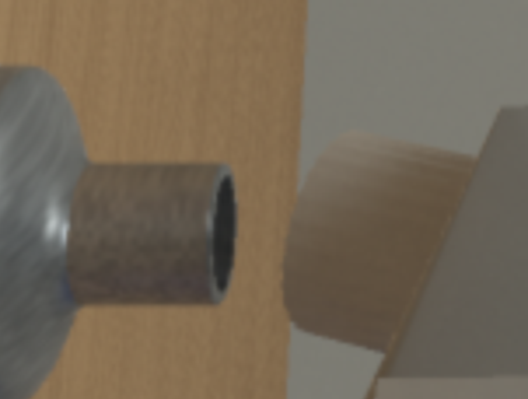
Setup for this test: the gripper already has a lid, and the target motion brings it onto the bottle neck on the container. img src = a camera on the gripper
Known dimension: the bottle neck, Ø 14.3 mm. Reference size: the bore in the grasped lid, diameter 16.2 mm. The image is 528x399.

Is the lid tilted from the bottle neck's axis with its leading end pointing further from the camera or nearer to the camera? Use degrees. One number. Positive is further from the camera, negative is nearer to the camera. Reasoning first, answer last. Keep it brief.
If it were straight, the lid would be seen about 83° from end-on
It's seen about 66° from end-on
Its back end leans 83 - 66 = 17° nearer to the camera, so its leading end points further from the camera
=> +17

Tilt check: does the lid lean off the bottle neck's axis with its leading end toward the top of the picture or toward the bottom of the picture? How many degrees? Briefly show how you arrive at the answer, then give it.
Leading end at (333, 229)
10 mm back along its center line: (421, 251)
If it were straight, that would be at (430, 229)
The difference has a component of 21.6 px toward the bottom of the picture
At about 10.03 px/mm, that's 21.6 / 10.03 = 2.2 mm
Its back end leans asin(2.2 / 10) = 13° that way, so its leading end points toward the top of the picture
=> 13 degrees up

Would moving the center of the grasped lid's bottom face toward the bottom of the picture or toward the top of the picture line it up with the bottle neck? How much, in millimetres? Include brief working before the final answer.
Leading end at (333, 229), bottle neck at (224, 233)
Gap along the axis ≈ 11.1 mm
Pushed straight on, it lands at (224, 230)
Its miss has a component of 2.7 px toward the top of the picture
Scale that way ≈ 9.98 px/mm
Offset = 2.7 / 9.98 = 0.3 mm
=> 0.3 mm down

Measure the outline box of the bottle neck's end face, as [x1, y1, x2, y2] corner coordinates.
[209, 162, 238, 305]

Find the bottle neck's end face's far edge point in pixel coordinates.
(237, 233)

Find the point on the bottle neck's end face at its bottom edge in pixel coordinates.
(221, 305)

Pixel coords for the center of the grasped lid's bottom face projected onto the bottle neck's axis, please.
(333, 232)

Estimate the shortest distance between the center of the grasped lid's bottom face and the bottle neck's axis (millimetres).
0.3
